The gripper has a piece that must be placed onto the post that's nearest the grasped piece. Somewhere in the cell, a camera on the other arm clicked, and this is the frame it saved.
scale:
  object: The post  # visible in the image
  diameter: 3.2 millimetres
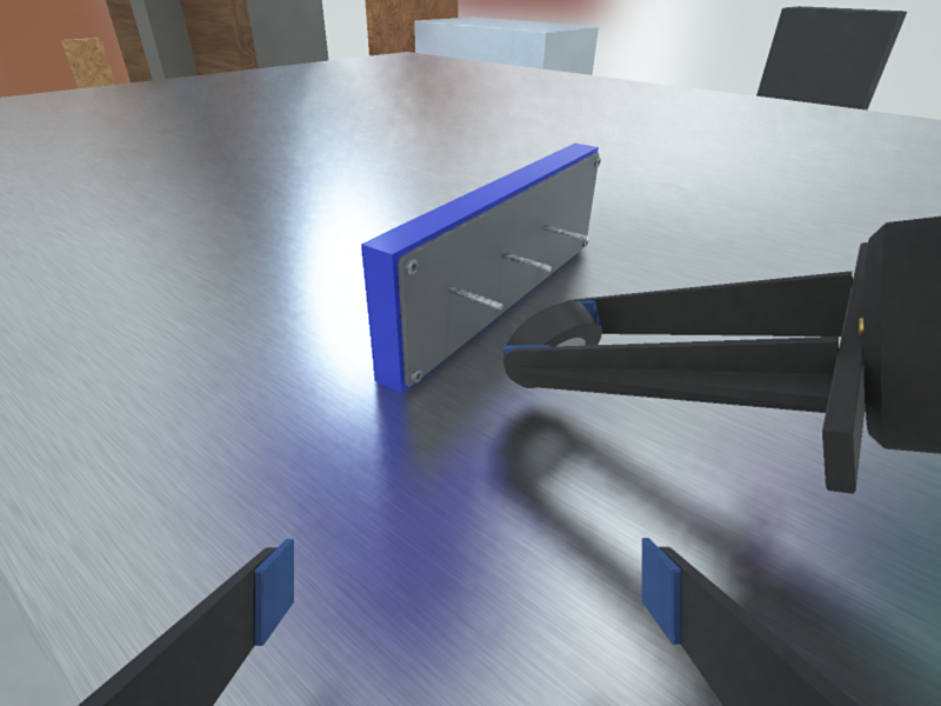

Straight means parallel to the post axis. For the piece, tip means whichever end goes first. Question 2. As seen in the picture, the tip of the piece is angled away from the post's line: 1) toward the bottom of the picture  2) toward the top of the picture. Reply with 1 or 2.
2
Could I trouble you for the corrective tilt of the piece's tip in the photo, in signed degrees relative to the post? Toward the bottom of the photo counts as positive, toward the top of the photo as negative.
+30°
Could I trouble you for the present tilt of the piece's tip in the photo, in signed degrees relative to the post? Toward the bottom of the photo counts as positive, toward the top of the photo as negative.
-30°
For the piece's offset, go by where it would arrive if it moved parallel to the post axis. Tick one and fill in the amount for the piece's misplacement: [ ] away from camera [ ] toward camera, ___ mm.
Away from camera, 4.3 mm
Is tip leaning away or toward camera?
away
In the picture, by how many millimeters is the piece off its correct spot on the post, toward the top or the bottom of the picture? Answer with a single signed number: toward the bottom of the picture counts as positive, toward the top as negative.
+5.5 mm
